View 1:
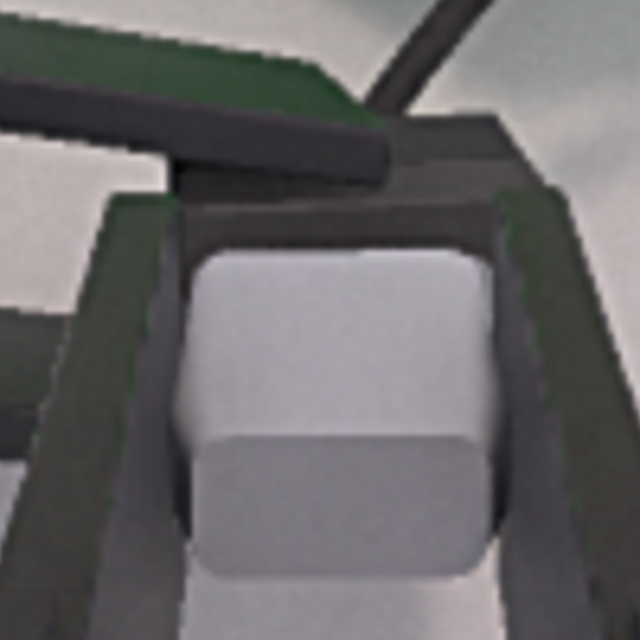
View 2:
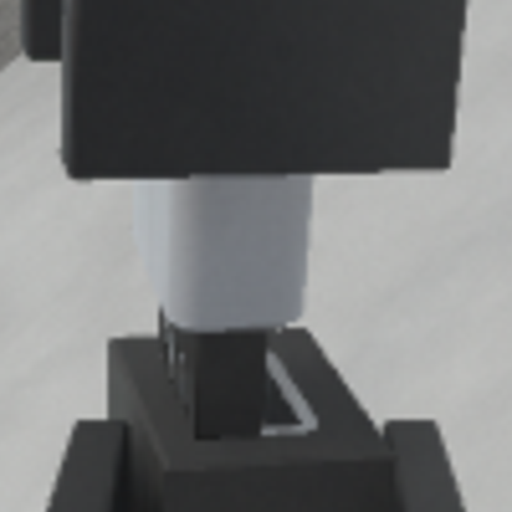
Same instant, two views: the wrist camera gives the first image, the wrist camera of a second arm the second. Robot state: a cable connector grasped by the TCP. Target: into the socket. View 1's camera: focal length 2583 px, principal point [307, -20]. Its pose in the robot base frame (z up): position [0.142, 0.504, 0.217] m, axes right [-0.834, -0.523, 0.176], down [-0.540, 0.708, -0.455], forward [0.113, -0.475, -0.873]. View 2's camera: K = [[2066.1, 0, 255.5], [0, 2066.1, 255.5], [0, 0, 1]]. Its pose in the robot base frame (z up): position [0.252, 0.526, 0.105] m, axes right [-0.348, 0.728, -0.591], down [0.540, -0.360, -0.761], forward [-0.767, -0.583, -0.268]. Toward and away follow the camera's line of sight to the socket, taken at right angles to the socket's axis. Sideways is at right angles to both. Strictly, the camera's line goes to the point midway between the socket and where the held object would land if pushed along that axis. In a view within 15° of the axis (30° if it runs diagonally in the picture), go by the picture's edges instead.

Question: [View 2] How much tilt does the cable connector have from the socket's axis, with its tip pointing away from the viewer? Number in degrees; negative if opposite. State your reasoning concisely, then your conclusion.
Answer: If it were straight, the cable connector would be seen about 68° from end-on
It's seen about 63° from end-on
Its back end leans 68 - 63 = 5° toward the viewer, so its tip points away from the viewer
Answer: 5
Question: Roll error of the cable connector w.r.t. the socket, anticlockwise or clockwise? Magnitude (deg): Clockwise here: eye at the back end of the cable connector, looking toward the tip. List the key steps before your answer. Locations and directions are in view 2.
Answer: Across its tip, its midline runs from [173, 393] to [241, 390]
Matched to the socket, that would run from [173, 393] to [241, 390]
So it's rolled about 0°
Answer: 0°
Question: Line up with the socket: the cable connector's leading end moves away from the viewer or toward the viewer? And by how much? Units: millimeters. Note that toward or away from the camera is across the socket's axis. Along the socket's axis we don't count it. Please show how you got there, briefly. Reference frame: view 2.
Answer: View 2: tip at [208, 391], socket at [243, 389]
View 1: tip at [337, 277], socket at [369, 315]
Let g be the gap along the axis, d the offset away from view 2's camera, and s the offset to the right in view 2
s ≈ -2.5 mm
In view 2 it looks -0.2 mm out along the axis: 0.93 g + 0.37 d = -0.2
In view 1 it looks -1.0 mm across the axis (right is positive): 0.85 d - 0.53 s = -1.0
Solving: g = 0.9 mm, d = -2.7 mm
Answer: Away, 2.7 mm
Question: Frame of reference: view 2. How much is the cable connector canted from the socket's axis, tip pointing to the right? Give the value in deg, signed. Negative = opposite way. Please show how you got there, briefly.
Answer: Tip at [208, 391]
10 mm back along its center line: [214, 259]
If it were straight, that would be at [210, 253]
The difference has a component of 4.3 px to the right
At about 14.86 px/mm, that's 4.3 / 14.86 = 0.3 mm
Its back end leans asin(0.3 / 10) = 2° that way, so its tip points to the left
Answer: -2
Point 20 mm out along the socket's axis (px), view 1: [411, 420]
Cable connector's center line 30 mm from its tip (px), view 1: [339, 444]
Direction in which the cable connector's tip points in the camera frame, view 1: [0.01, -0.19, 0.98]
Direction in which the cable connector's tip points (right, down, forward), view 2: [-0.06, 0.91, 0.40]
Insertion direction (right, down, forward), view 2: [-0.03, 0.95, 0.31]
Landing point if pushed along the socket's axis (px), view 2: [207, 403]
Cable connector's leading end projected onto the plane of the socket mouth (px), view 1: [335, 273]
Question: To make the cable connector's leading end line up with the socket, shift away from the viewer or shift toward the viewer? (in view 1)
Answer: Away
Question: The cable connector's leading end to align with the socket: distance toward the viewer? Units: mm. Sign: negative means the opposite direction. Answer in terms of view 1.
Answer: -3.6
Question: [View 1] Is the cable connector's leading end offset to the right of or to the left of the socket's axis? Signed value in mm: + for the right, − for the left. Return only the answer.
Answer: -1.1
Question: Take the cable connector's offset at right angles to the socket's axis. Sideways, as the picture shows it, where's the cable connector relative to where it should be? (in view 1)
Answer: Too far left
